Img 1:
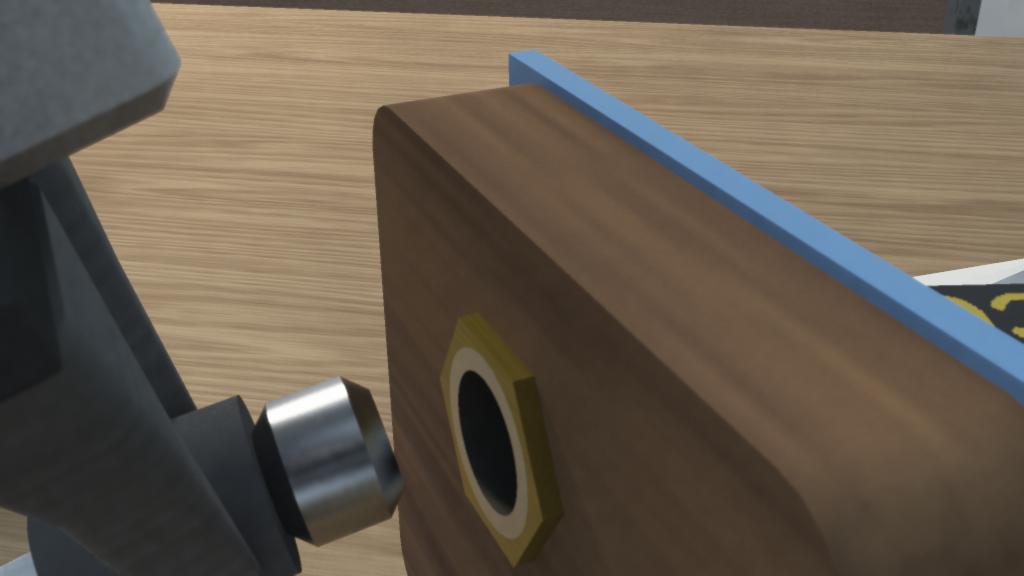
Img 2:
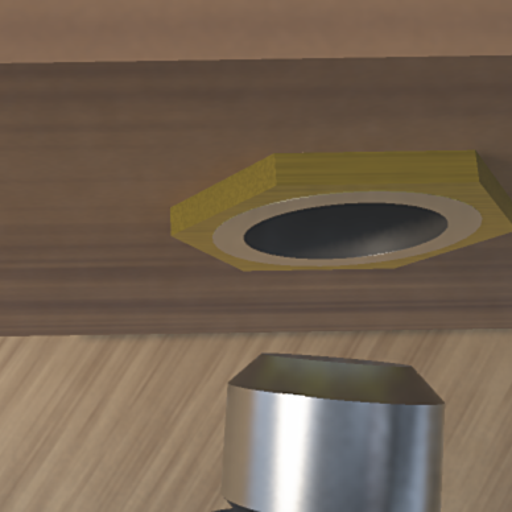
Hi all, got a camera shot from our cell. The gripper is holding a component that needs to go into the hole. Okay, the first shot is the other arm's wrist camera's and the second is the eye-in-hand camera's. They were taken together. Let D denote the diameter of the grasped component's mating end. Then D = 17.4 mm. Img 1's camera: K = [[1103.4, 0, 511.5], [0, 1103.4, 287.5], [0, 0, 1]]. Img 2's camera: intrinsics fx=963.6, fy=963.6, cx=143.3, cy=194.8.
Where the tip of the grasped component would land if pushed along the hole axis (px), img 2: x=324, y=224
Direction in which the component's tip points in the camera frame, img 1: [0.92, -0.34, 0.18]
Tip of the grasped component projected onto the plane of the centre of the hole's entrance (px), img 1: x=478, y=413
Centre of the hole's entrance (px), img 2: x=343, y=233
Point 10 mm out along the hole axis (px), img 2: x=353, y=345
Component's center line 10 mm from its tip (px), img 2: x=328, y=484

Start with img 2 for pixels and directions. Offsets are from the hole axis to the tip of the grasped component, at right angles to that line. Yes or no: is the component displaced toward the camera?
Yes

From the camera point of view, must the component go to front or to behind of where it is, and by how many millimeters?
To behind, 3.2 mm
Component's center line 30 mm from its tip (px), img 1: x=130, y=535
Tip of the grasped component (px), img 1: x=386, y=438

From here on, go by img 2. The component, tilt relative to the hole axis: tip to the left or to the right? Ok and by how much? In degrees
Right, 8 deg

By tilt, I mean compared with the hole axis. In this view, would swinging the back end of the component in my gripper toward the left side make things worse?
Yes
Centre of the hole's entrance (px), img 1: x=486, y=442
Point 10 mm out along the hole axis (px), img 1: x=407, y=464

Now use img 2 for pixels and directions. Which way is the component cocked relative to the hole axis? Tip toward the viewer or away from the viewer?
Toward

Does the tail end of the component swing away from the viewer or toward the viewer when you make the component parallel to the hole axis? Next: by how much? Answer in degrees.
Toward, 10 deg
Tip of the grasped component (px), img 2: x=335, y=359

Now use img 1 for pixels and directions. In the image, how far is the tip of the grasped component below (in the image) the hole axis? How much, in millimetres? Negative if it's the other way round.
-3.5

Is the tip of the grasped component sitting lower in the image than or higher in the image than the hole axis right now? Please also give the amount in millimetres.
Higher, 3.5 mm
